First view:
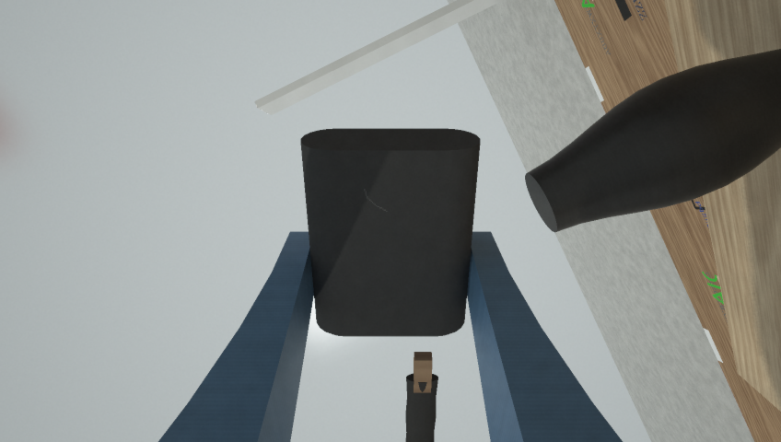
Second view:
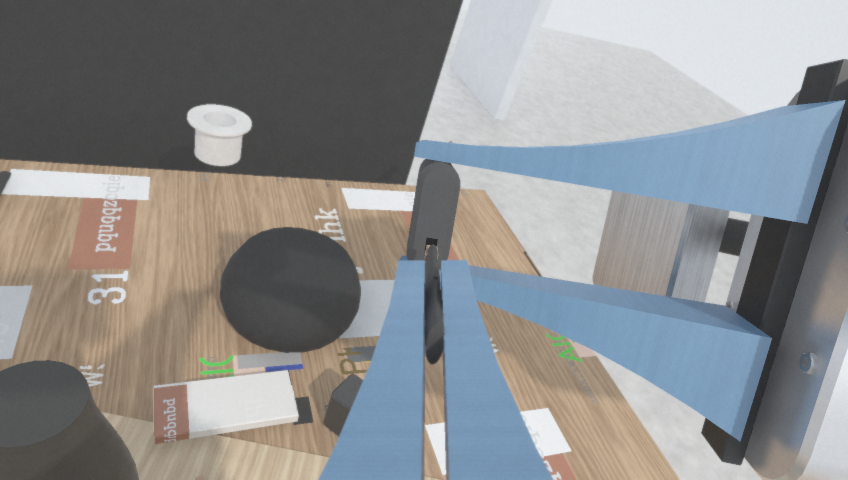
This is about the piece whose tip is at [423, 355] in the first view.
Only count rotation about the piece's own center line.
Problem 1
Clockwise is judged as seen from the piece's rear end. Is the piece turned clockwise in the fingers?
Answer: yes
